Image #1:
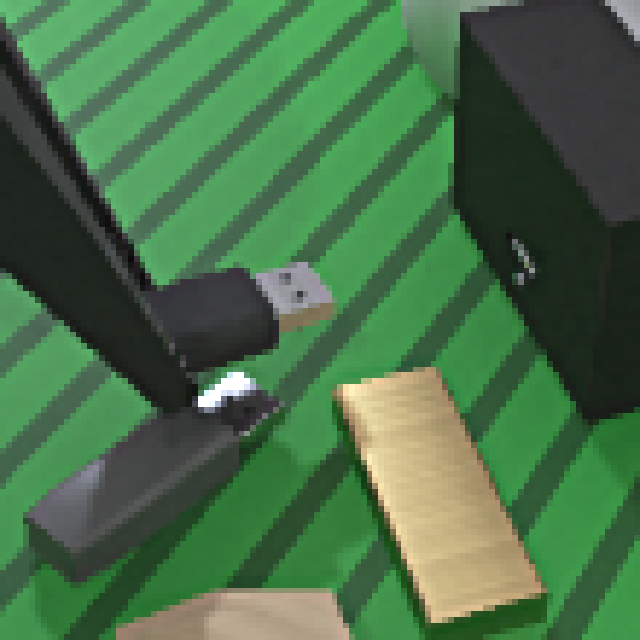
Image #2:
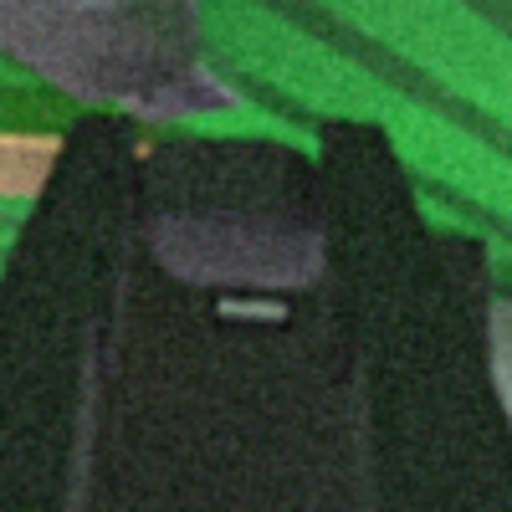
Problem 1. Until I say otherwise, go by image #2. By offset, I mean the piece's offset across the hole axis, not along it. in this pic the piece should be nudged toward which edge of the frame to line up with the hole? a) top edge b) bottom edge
a
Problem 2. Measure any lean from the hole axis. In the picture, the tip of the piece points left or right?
right
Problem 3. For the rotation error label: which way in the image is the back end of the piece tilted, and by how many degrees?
Left, 8°
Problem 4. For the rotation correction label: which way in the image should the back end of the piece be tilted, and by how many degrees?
Right, 8°
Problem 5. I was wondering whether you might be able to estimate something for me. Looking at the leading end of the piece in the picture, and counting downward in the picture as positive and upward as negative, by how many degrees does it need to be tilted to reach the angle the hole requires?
+3°
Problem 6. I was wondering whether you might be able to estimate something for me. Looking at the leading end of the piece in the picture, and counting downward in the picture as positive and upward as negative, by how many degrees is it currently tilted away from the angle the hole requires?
-3°
